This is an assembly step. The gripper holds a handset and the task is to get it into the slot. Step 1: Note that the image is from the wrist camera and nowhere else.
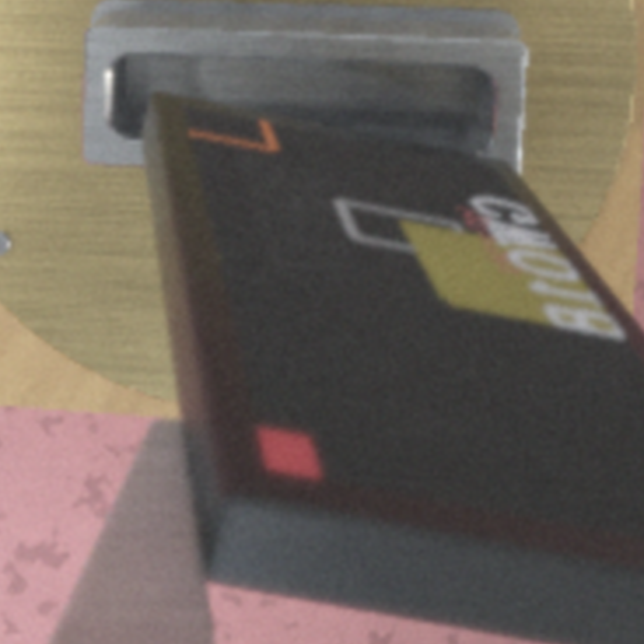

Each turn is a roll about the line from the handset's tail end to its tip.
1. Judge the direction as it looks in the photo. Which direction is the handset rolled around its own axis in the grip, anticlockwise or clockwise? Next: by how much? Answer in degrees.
clockwise, 12 deg

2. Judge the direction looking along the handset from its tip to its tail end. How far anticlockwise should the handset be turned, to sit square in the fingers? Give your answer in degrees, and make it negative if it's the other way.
-12
